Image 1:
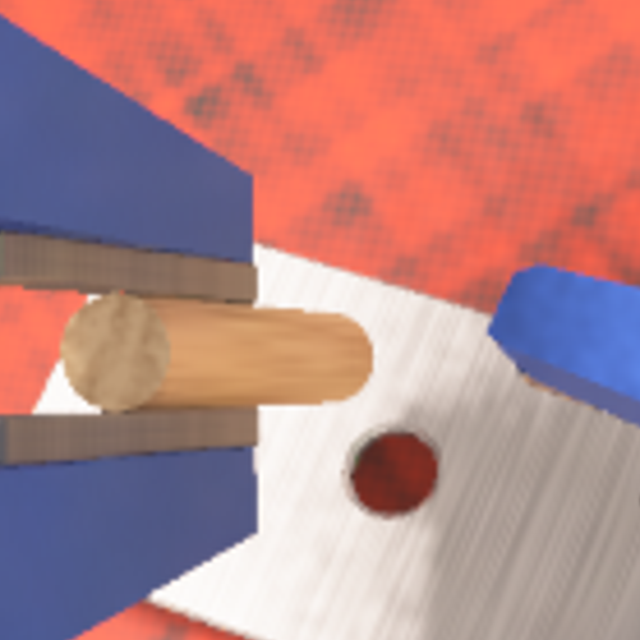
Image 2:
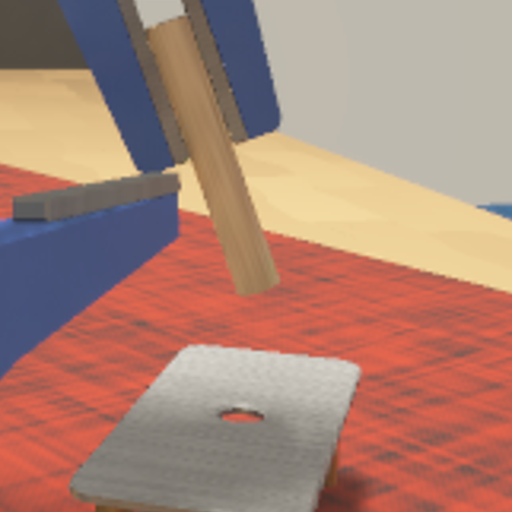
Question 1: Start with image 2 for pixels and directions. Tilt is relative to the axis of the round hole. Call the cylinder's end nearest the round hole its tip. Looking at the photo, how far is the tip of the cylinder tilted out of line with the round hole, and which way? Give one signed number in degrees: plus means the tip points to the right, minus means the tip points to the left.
21°
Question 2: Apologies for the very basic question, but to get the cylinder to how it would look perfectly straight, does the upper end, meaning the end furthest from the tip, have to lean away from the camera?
Yes
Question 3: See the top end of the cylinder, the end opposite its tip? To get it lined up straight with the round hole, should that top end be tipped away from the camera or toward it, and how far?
Away from the camera, 2 degrees.
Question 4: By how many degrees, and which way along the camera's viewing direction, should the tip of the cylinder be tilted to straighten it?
2° toward the camera
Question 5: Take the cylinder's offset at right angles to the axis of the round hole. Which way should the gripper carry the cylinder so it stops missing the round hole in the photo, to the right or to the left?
It should carry it to the left.
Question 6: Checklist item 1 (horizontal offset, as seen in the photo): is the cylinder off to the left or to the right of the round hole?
Right
